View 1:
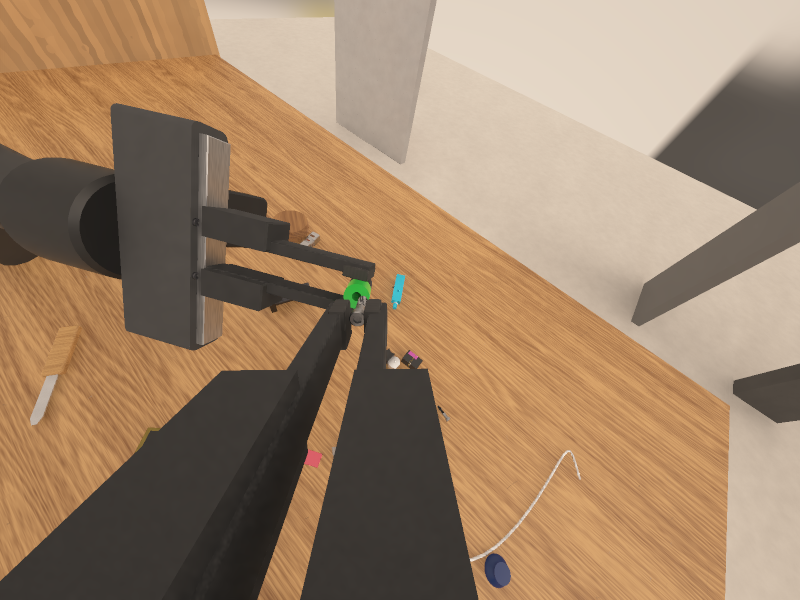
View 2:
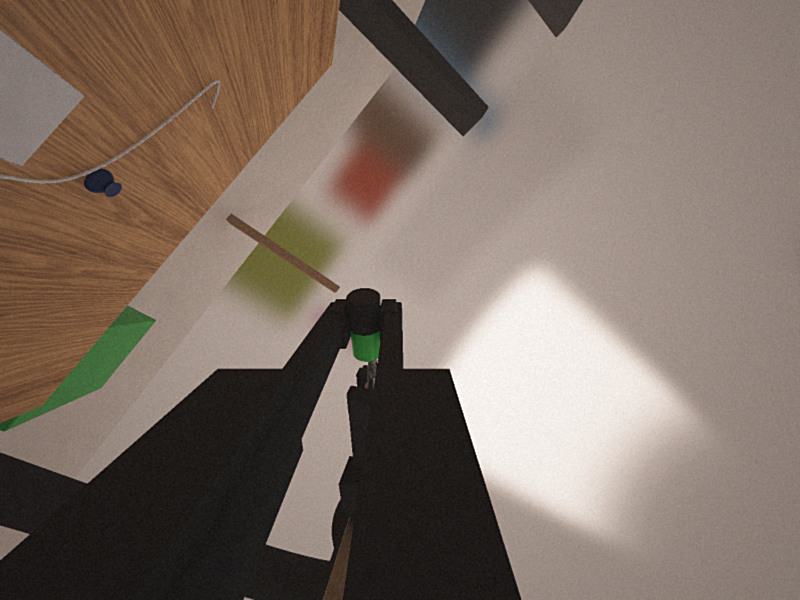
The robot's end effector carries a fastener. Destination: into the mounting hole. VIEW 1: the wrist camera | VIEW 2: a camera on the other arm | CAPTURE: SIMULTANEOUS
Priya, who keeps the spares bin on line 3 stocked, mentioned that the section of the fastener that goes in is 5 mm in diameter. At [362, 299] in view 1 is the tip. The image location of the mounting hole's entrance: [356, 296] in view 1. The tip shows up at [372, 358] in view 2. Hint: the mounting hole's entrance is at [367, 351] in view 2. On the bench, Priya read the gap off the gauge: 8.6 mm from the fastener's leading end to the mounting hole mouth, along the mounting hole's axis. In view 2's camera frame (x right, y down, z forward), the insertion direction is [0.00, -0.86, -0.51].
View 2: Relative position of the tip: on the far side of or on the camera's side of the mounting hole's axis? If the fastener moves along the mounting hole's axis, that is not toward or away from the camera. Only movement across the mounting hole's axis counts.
far side

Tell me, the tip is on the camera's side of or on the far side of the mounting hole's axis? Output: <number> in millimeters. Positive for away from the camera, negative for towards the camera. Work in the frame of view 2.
3.8

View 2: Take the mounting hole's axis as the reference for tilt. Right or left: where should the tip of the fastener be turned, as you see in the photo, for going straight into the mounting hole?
left

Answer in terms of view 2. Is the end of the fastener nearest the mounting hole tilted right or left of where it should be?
right

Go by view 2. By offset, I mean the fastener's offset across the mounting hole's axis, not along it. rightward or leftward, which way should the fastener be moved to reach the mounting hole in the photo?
leftward

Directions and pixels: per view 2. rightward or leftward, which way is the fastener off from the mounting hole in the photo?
rightward
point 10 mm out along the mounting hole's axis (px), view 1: [354, 301]
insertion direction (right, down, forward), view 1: [-0.05, -0.30, 0.95]
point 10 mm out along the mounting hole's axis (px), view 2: [368, 366]
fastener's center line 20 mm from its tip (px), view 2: [371, 385]
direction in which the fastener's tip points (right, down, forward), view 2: [0.08, -0.86, -0.50]
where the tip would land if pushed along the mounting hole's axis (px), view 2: [371, 345]
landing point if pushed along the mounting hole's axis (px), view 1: [364, 295]

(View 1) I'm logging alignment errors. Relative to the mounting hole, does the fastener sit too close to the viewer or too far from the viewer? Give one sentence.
It sits too close to the viewer.

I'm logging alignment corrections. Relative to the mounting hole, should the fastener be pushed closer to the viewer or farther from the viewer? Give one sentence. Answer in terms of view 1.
It should be pushed farther from the viewer.
